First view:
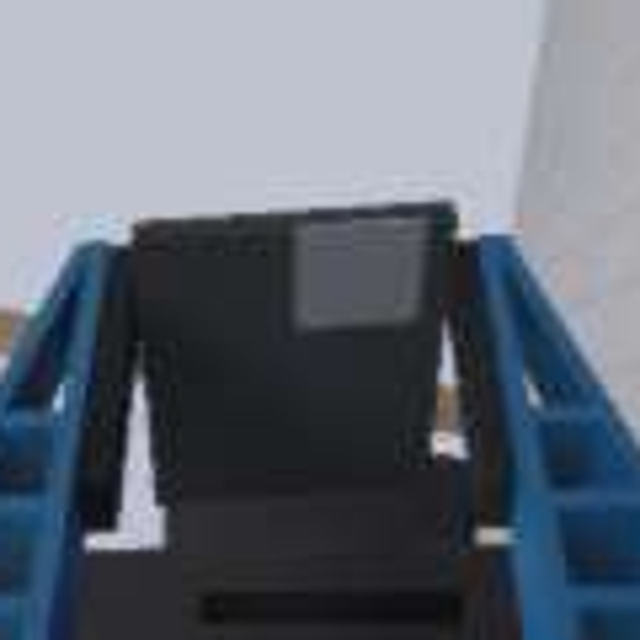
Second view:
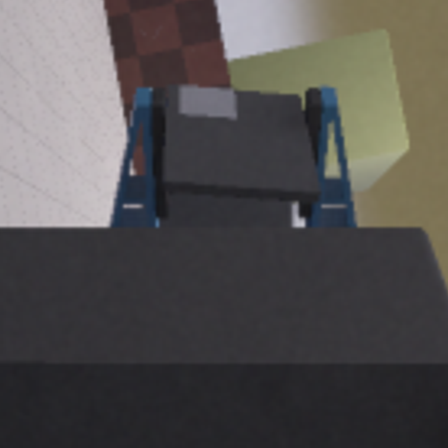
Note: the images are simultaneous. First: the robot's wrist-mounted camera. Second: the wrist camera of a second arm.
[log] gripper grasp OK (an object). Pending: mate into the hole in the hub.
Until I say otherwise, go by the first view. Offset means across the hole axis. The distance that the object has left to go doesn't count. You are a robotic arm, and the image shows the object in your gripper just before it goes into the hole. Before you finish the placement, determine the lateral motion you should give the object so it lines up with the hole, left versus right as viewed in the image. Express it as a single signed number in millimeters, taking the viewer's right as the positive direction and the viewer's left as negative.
+4.1 mm
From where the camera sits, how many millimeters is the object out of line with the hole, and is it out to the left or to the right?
4.1 mm, to the left
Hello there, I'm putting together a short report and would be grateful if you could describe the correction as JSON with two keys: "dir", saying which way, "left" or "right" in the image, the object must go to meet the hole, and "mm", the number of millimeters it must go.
{"dir": "right", "mm": 4.1}
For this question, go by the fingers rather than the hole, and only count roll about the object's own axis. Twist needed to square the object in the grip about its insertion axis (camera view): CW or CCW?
CW
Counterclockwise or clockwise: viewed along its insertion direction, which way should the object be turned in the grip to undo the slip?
It should be turned clockwise in the grip.
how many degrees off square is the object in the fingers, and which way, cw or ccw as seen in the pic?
6° ccw
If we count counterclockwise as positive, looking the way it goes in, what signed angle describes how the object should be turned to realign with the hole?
-6°
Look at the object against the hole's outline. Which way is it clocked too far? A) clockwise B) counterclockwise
B
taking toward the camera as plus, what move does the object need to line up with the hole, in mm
+2.8 mm
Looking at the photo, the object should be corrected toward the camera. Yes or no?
Yes
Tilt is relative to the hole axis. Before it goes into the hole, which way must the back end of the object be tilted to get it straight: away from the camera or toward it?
The back end must be tilted 3° toward the camera.
